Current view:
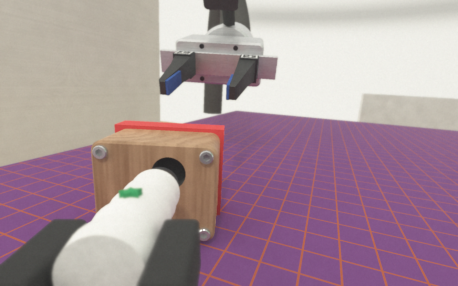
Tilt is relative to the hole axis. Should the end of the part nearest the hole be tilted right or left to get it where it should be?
right
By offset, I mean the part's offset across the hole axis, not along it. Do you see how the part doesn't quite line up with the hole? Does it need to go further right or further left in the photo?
It needs to go further left.
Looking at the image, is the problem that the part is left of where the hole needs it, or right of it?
It's right of it.
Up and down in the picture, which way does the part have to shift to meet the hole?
Down
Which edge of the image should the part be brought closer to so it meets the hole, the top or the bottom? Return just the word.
bottom
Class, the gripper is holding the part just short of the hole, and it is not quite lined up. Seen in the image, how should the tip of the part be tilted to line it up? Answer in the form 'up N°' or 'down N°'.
up 6°
